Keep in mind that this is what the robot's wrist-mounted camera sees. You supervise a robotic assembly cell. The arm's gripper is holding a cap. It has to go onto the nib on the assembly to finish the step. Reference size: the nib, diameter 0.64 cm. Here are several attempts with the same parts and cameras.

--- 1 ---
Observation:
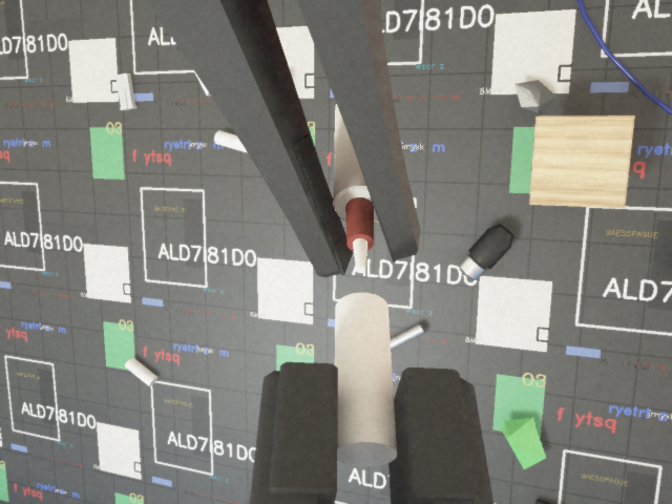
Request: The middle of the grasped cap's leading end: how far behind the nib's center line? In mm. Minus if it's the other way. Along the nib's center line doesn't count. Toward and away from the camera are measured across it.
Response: 0.0

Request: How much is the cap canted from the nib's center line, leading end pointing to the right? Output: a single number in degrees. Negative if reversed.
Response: 0
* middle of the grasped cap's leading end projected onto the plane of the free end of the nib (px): (360, 270)
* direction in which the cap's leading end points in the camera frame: [0.01, -0.75, 0.66]

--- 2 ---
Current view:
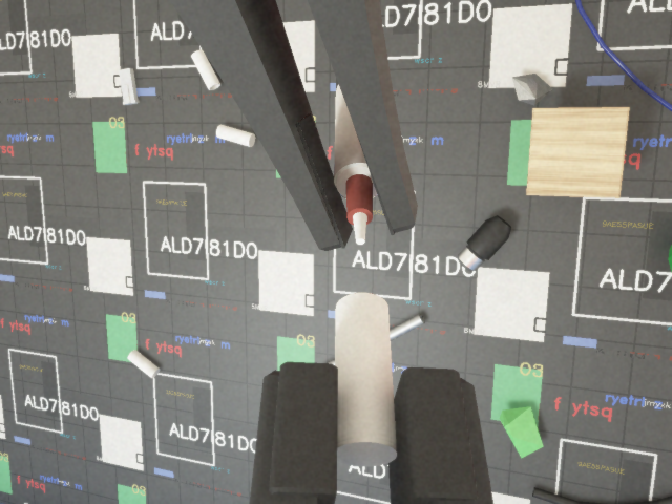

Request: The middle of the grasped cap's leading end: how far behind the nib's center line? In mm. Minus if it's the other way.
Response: -0.2

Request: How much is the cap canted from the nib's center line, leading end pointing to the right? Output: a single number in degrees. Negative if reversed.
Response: 0
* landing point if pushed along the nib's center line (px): (360, 241)
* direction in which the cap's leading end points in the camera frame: [0.01, -0.75, 0.66]

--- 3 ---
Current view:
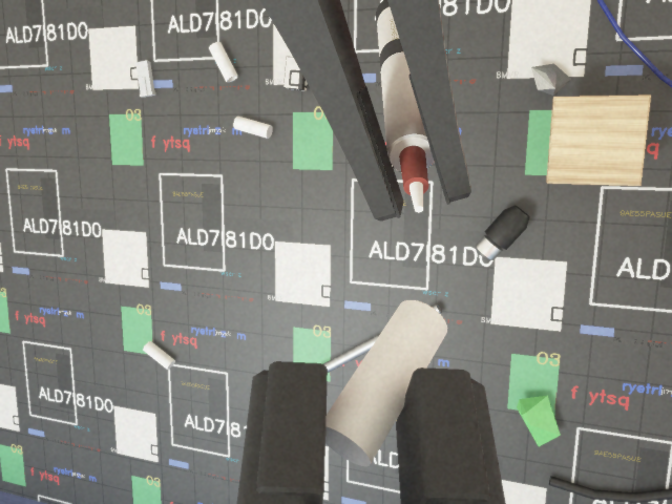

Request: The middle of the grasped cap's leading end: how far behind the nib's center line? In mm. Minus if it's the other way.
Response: 1.8

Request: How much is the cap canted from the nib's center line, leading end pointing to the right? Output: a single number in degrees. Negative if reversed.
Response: 31
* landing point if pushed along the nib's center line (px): (412, 215)
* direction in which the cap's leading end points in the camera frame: [0.53, -0.65, 0.54]
